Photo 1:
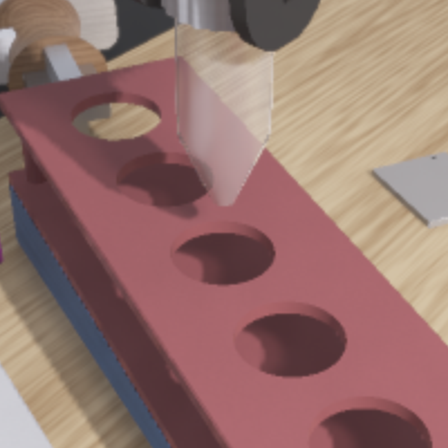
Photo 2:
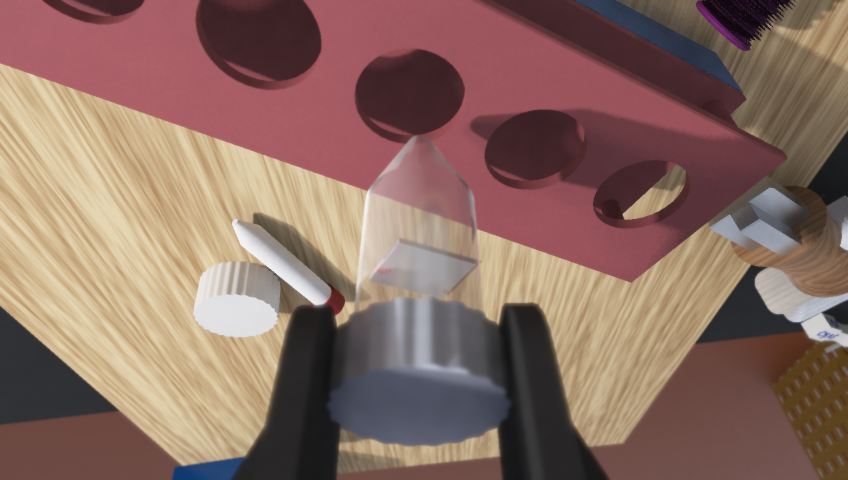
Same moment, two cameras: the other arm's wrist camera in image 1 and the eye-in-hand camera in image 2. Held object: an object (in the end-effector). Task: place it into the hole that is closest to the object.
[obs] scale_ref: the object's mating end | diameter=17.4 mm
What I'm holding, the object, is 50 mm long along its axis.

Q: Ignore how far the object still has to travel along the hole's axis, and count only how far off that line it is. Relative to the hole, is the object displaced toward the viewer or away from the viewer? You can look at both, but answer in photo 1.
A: Away from the viewer
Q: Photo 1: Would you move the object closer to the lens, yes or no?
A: Yes
